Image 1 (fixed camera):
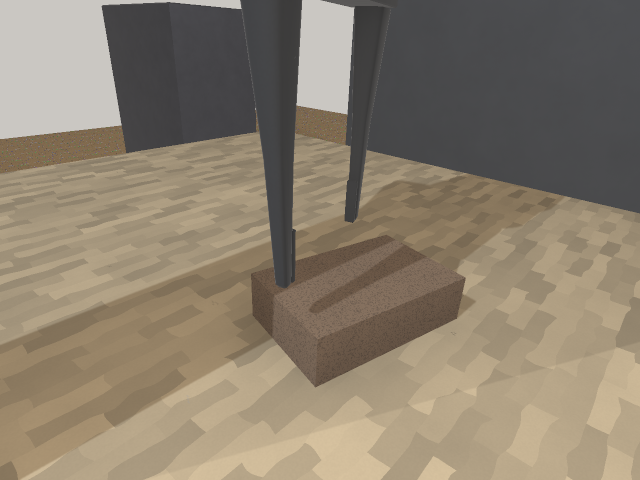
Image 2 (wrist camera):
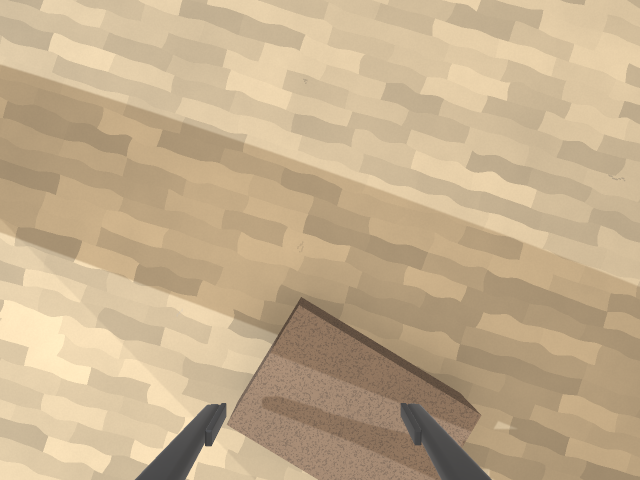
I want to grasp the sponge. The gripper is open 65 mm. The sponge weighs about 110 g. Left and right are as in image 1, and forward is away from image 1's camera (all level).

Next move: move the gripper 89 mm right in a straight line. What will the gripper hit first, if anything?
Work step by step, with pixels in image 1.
Path of the gripper's tip: [323, 246] to [516, 253]
Height above the table: 46 mm to 46 mm
Nothing is in the way.
Answer: Nothing
